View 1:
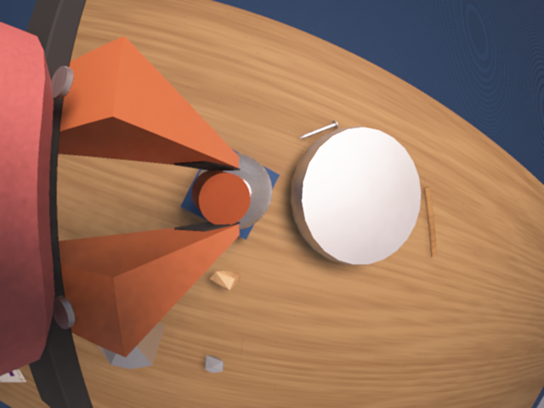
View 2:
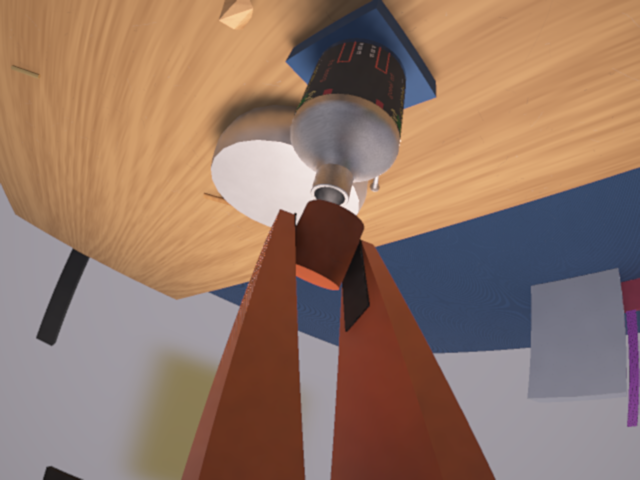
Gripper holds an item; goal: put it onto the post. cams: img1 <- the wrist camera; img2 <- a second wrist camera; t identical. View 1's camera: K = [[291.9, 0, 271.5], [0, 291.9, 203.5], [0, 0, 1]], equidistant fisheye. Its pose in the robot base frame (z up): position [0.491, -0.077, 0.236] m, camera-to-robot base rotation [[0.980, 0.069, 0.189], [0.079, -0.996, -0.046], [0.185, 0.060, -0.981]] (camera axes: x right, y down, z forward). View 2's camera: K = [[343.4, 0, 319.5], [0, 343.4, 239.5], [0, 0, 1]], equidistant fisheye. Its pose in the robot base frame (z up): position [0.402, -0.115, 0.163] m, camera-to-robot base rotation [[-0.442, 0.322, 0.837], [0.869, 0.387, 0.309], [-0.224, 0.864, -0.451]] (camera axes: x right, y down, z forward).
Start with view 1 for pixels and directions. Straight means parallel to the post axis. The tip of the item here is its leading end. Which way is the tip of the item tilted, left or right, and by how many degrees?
Left, 12.6 degrees
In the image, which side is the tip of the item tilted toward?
Left
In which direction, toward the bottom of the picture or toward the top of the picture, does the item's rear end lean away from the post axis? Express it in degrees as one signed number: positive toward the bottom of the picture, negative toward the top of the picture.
6.6
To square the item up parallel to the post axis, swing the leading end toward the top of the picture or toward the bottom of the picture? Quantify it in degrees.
6.6° down
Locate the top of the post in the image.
(237, 192)
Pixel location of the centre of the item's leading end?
(213, 192)
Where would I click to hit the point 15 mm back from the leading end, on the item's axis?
(221, 197)
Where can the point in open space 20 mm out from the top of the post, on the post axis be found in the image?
(240, 193)
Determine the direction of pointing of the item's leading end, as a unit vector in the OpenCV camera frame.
[-0.39, -0.17, 0.90]
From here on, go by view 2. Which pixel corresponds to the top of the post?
(329, 196)
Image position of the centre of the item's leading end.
(335, 216)
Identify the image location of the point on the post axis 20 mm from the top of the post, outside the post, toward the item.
(317, 244)
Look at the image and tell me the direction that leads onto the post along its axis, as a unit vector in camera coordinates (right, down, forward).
[0.22, -0.86, 0.45]
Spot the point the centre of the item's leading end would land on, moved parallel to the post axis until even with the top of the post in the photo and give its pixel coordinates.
(343, 182)
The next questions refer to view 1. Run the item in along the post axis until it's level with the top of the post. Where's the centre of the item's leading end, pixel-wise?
(214, 191)
